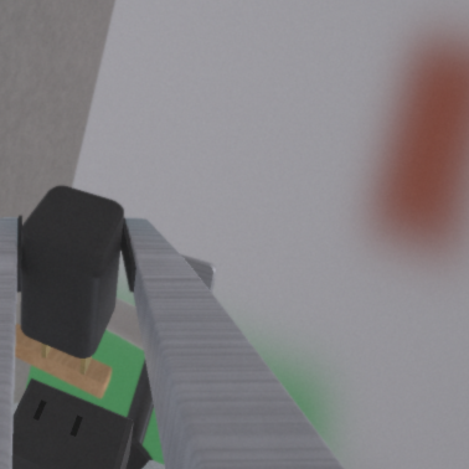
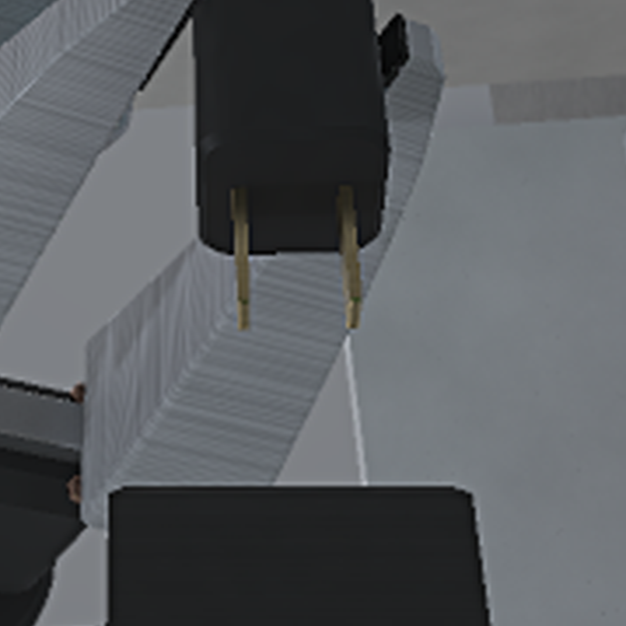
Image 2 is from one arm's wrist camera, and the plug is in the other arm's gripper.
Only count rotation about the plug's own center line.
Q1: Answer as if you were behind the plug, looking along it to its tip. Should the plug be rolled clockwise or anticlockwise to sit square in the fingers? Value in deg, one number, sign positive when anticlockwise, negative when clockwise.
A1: 26

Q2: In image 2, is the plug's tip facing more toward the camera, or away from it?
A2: Toward

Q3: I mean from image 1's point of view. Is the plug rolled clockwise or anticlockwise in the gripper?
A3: Clockwise
